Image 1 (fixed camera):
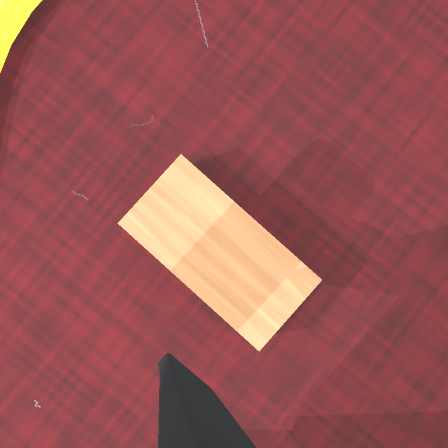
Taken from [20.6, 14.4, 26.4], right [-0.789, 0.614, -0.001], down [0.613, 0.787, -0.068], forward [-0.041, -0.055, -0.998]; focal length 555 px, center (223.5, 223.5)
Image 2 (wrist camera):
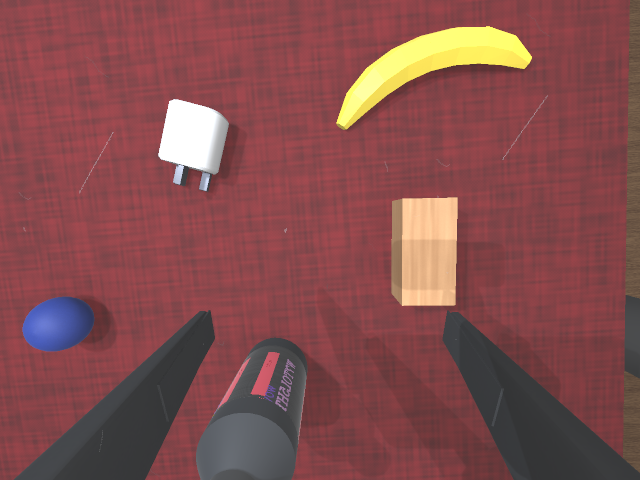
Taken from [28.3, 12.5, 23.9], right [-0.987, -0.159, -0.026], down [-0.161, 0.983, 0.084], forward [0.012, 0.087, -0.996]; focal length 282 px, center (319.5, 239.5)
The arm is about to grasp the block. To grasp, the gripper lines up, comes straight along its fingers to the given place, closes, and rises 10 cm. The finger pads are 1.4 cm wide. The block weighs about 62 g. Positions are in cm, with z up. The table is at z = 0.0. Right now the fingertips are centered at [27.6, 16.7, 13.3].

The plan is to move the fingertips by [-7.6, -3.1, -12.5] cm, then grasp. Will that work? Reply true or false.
true

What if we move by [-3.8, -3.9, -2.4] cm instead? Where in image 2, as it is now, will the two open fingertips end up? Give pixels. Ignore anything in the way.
[325, 238] and [522, 237]

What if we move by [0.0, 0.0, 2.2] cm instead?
[184, 351] and [474, 353]
